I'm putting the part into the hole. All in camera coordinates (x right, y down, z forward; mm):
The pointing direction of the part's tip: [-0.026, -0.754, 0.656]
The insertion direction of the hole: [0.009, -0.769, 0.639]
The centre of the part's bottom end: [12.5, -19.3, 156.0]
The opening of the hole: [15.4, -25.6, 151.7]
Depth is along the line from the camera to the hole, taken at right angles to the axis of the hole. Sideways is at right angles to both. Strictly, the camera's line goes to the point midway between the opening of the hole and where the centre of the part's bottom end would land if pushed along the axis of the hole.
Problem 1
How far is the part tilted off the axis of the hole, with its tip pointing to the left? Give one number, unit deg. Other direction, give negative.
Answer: +2
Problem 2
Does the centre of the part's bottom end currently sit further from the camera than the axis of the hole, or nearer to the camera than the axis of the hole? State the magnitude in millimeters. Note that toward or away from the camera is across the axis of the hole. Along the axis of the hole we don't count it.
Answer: further, 7.0 mm
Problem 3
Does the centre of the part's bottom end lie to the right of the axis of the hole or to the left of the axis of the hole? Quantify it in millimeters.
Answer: left, 3.7 mm
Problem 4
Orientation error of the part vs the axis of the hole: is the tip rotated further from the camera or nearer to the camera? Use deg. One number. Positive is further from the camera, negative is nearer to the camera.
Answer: +1
